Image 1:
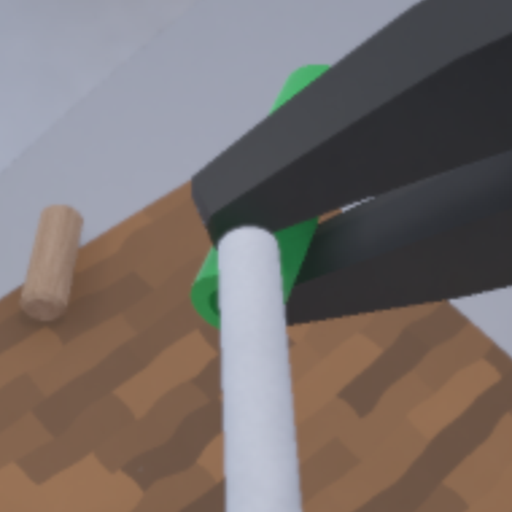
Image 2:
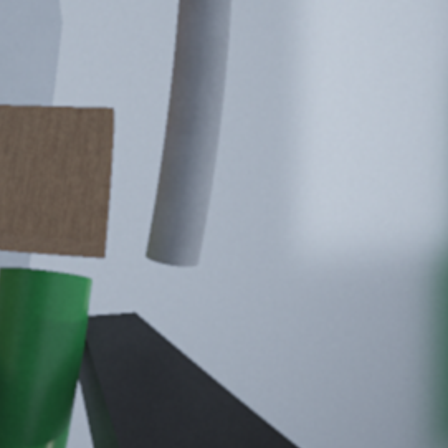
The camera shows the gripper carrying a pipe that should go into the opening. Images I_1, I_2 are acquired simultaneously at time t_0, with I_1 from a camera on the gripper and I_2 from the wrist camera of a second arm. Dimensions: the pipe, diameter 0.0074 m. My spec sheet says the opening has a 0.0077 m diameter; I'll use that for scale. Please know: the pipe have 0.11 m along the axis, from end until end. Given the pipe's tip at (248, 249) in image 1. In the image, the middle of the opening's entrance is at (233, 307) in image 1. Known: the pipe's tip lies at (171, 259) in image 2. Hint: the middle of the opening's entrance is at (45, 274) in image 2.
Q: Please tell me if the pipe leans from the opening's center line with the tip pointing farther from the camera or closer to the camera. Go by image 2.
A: farther

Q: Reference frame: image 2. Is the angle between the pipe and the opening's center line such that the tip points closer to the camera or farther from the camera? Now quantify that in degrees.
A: 21 degrees farther

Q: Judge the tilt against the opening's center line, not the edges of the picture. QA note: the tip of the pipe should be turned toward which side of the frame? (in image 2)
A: Right

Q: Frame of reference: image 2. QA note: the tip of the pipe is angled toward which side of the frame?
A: Left

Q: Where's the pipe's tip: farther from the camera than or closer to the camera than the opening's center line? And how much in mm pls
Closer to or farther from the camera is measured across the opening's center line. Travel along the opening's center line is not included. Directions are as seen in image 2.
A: 2.0 mm closer

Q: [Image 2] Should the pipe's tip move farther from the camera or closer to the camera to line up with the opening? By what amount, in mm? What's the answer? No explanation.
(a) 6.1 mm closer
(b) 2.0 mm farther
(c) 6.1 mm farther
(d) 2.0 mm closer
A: b

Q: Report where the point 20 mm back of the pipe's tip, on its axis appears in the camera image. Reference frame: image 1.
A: (256, 378)

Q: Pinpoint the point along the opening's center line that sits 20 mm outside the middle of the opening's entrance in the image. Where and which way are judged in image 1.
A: (182, 422)

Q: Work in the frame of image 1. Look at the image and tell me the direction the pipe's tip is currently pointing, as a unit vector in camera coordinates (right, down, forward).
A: [-0.01, -0.83, 0.55]

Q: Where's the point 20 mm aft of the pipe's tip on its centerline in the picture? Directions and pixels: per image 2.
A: (195, 109)

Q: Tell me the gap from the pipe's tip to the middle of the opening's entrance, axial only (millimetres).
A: 3.3

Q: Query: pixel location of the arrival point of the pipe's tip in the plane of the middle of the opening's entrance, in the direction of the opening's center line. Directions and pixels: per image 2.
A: (169, 283)

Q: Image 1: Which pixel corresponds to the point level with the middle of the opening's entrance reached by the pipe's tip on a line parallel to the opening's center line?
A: (256, 231)

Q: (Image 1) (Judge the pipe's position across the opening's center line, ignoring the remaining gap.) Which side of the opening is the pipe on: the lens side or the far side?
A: the lens side

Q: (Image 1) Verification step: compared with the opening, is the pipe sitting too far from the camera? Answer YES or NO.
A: NO
